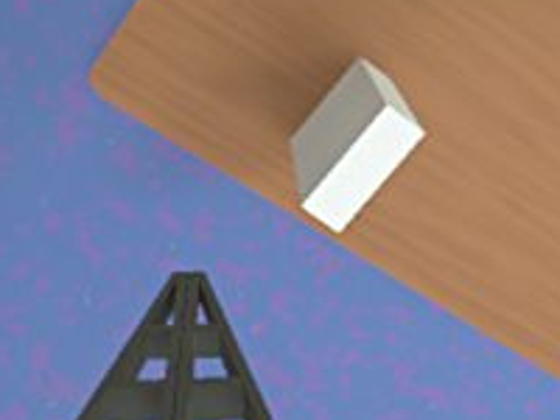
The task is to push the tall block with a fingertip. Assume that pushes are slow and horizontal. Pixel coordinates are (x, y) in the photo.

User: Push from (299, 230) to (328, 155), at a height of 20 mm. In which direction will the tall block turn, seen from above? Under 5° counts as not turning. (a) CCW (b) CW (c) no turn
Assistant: c
